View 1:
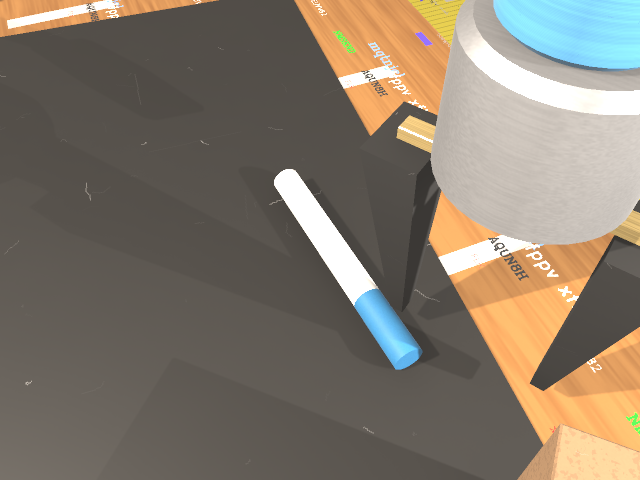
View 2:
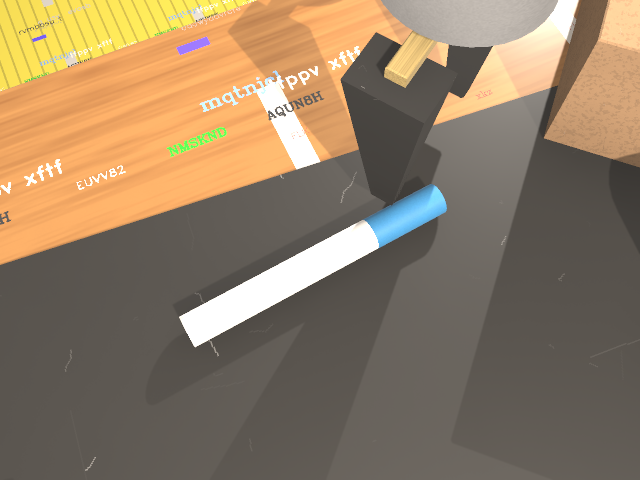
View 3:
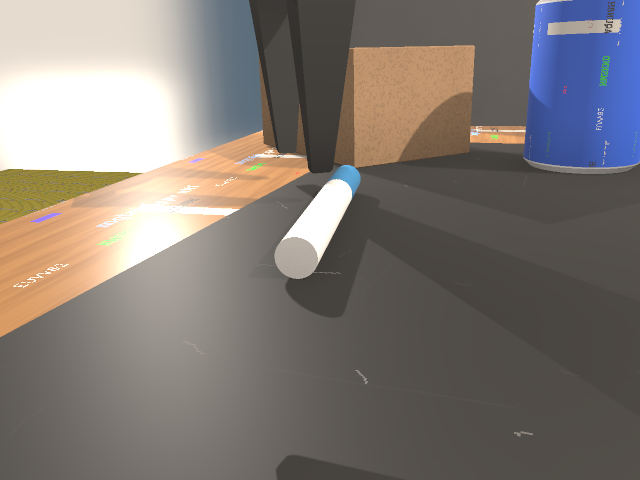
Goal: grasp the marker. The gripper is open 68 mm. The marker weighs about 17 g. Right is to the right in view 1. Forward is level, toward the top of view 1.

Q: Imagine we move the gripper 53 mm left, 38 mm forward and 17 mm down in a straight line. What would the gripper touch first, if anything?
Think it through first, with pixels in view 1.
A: Path of the gripper's tip: [467, 339] to [354, 293]
Height above the table: 17 mm to 0 mm
After 6 mm, a finger hits the marker at [383, 302].
Answer: The marker
